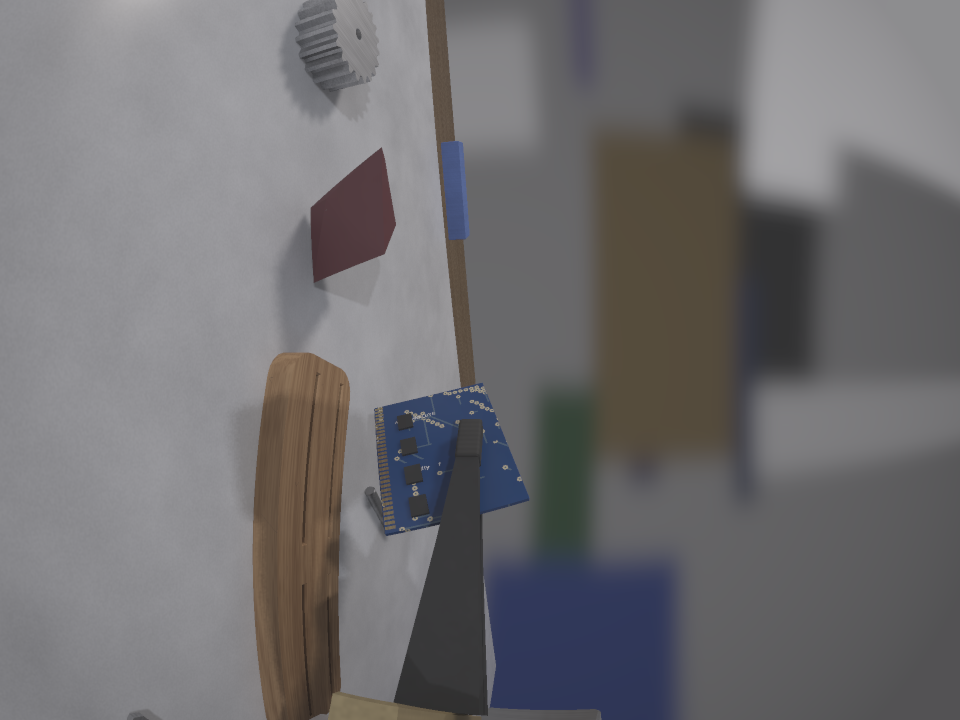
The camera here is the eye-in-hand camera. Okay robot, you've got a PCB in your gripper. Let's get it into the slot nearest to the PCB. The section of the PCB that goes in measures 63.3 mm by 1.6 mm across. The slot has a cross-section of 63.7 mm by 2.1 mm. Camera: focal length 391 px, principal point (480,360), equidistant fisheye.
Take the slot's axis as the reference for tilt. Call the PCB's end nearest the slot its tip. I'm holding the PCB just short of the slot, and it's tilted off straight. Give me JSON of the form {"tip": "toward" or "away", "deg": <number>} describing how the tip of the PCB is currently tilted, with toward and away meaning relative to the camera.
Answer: {"tip": "toward", "deg": 12}
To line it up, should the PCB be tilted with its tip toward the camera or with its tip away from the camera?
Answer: Tilt it 12° with its tip away from the camera.
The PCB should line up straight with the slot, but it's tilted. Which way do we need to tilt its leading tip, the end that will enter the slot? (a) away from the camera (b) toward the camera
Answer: a
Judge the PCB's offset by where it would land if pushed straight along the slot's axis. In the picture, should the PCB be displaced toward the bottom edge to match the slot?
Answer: Yes
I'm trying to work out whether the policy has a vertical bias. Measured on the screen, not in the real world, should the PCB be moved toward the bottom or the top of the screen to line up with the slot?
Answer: Bottom
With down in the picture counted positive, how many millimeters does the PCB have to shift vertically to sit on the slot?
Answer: 0.9 mm
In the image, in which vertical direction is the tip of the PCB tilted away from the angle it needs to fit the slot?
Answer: Down
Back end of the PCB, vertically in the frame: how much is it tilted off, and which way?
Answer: 18°, up
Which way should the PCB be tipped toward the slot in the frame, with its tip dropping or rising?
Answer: rising
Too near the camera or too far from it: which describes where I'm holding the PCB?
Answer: Too near the camera.
